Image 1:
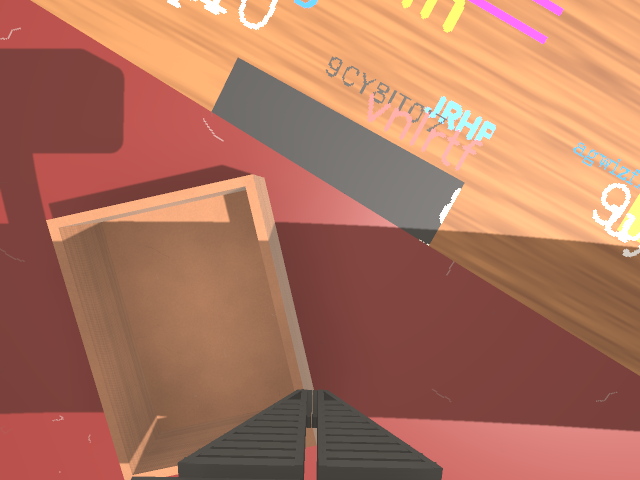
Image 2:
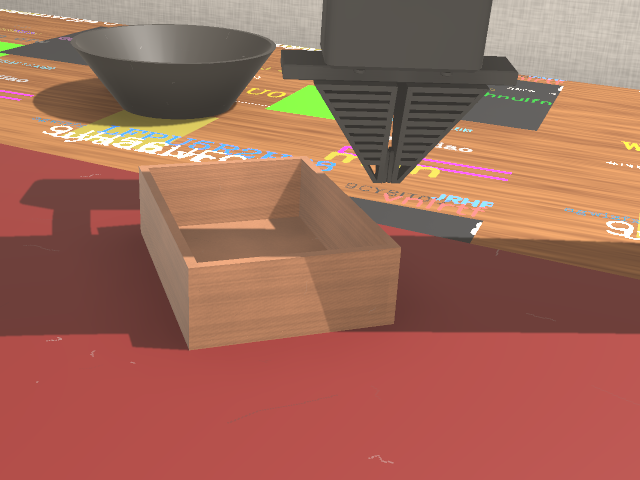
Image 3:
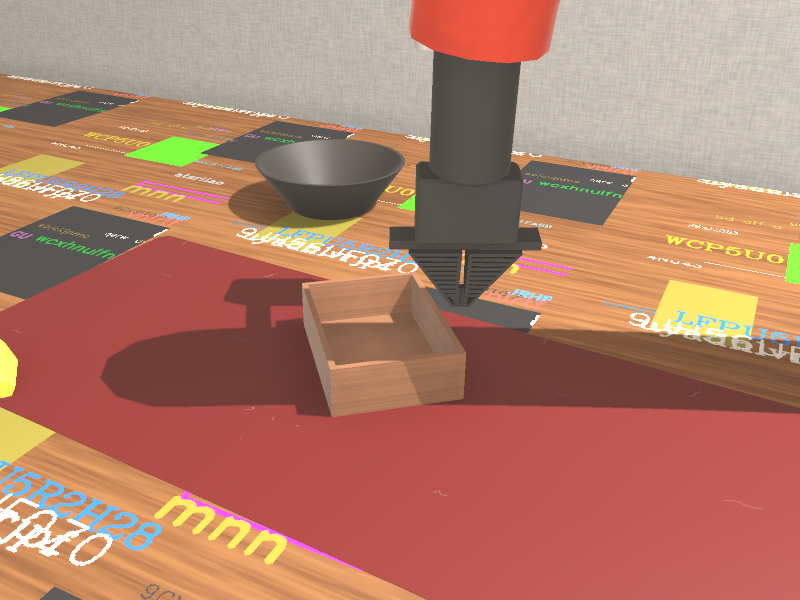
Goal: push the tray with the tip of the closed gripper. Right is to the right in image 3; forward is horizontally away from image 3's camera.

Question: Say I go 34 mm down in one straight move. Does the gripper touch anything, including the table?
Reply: Yes.
